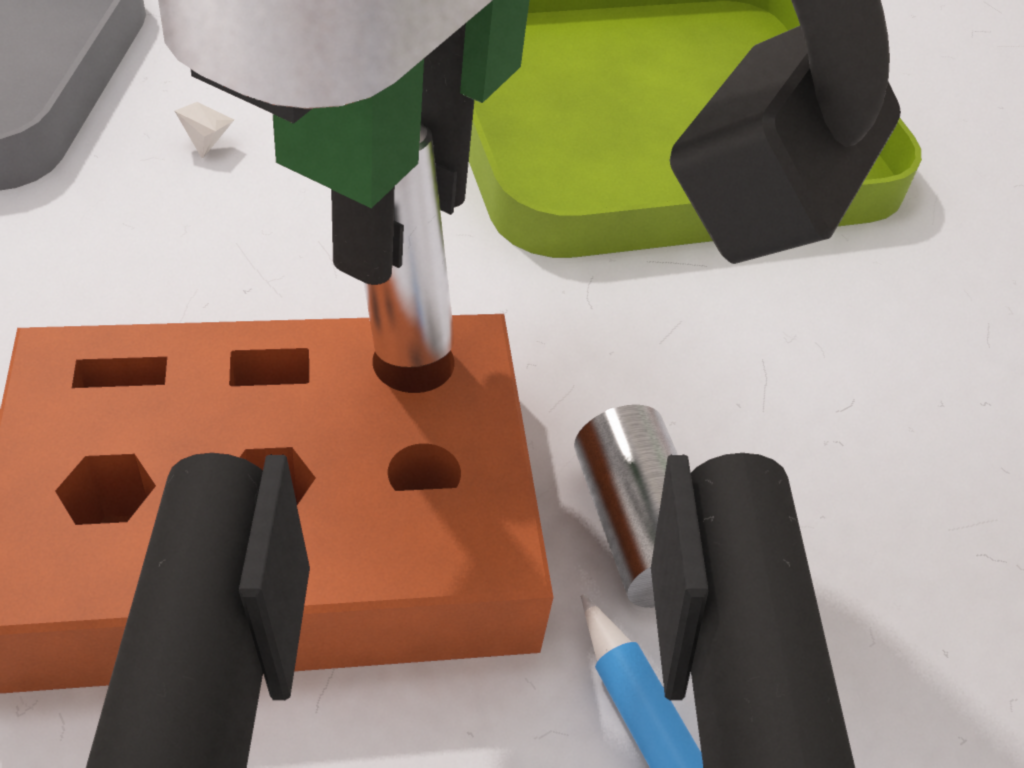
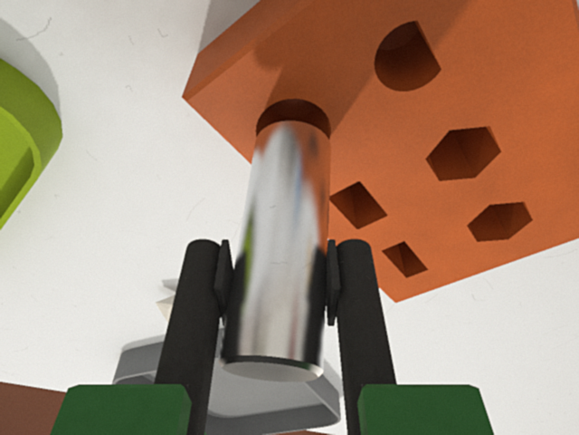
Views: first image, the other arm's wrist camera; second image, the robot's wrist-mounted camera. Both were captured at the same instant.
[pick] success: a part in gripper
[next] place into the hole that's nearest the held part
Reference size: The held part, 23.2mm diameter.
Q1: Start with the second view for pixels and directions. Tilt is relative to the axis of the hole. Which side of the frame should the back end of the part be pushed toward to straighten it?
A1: Right
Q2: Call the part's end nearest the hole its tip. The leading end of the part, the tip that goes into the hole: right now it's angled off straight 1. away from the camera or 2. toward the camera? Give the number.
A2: 2
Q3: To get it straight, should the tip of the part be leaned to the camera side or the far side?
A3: Lean it 12° to the far side.
